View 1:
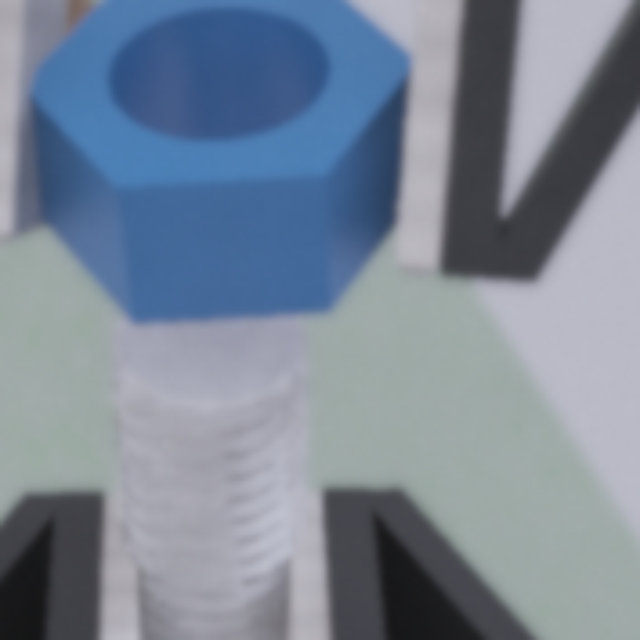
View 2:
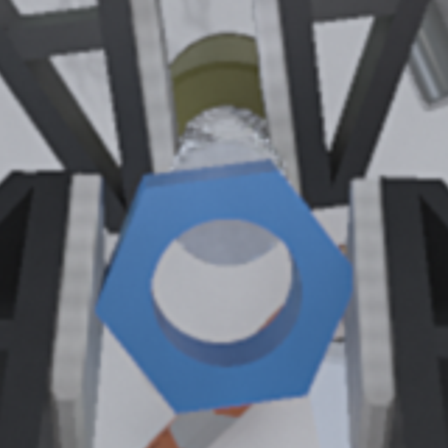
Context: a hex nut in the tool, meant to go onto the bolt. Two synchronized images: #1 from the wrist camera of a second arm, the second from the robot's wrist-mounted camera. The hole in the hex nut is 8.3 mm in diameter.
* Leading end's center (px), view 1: [229, 215]
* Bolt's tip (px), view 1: [209, 338]
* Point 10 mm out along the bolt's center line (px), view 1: [206, 131]
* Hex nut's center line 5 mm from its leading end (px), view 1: [221, 111]
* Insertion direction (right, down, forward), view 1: [0.01, 0.66, 0.75]
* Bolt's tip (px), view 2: [227, 204]
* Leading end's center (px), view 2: [221, 273]
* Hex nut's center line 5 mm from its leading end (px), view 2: [225, 288]
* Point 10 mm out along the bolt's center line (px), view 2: [227, 228]
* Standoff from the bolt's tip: 0.32 cm
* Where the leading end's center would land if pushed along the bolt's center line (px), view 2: [221, 264]
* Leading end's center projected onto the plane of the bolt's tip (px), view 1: [229, 276]
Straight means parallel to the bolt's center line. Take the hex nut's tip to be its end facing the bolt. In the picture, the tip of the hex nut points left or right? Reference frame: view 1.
right
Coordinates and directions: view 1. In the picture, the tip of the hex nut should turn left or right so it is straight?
left
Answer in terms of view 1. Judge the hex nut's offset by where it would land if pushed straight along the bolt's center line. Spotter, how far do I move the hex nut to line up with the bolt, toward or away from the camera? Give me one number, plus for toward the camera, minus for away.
+3.6 mm
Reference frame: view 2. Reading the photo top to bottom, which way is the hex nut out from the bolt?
Toward the bottom
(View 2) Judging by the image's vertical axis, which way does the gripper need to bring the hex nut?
Up
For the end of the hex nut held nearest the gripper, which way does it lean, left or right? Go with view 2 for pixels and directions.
right
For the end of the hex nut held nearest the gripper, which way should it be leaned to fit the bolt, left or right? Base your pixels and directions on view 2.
left
